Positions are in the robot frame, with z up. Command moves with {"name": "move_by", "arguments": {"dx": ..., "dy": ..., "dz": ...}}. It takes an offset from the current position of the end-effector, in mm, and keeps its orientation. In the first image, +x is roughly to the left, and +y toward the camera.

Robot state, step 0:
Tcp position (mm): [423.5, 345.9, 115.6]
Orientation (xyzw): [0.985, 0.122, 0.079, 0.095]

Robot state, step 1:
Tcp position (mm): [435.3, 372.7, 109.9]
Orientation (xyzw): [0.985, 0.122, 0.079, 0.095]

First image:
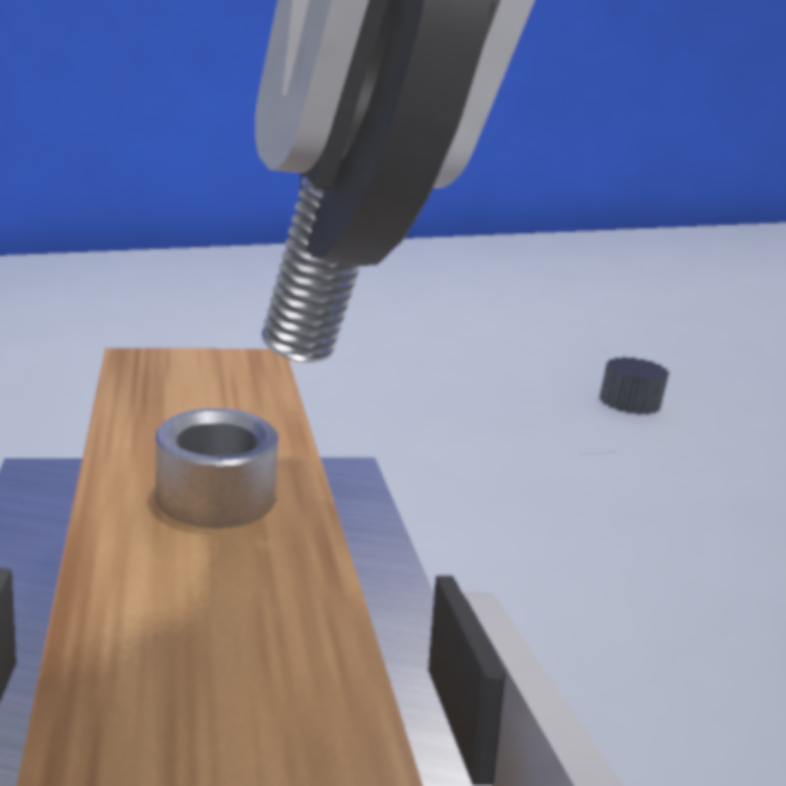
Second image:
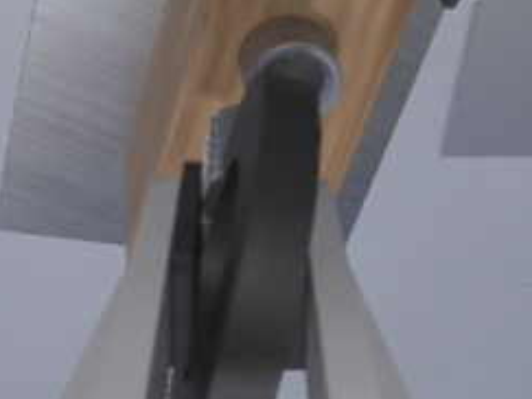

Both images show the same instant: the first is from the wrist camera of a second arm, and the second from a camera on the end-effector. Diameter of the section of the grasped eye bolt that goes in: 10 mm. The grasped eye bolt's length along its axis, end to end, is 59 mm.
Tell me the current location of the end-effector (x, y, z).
[435.3, 372.7, 109.9]

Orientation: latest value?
[0.985, 0.122, 0.079, 0.095]

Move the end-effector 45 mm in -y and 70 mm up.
{"name": "move_by", "arguments": {"dx": 0.0, "dy": -45.0, "dz": 70.0}}

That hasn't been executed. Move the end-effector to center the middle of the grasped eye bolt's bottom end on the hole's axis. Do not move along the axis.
{"name": "move_by", "arguments": {"dx": 10.2, "dy": 2.5, "dz": 0.0}}
